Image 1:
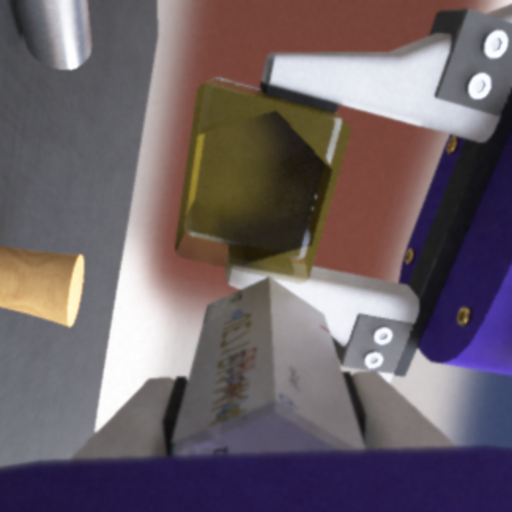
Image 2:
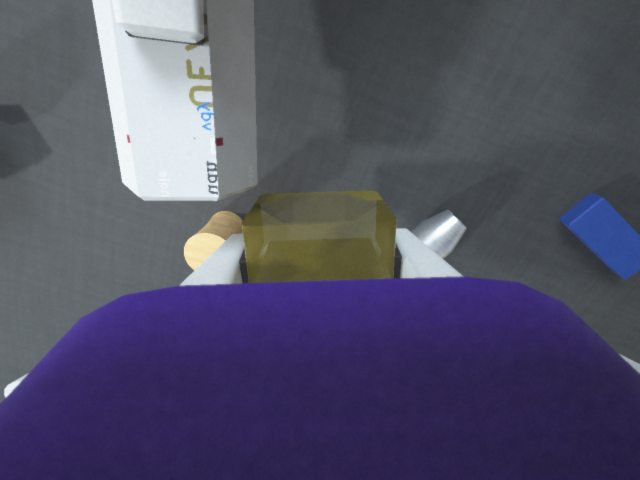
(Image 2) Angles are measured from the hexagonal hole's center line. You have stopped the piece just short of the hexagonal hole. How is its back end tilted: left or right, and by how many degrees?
Right, 4.3°
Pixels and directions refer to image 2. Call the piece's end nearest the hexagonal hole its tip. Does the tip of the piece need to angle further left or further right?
Further right
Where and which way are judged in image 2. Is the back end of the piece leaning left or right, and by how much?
Right, 4.3°
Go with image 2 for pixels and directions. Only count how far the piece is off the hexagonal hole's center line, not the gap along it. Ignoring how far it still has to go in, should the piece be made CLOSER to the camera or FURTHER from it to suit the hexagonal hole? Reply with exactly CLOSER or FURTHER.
FURTHER
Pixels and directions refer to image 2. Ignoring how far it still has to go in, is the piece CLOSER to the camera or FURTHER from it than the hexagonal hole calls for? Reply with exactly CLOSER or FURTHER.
CLOSER
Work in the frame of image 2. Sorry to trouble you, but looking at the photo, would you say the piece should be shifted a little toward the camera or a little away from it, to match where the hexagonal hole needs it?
away
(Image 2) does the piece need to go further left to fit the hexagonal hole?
no
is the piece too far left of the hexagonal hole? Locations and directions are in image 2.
yes
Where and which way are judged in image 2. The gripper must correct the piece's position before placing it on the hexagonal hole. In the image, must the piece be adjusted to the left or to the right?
To the right
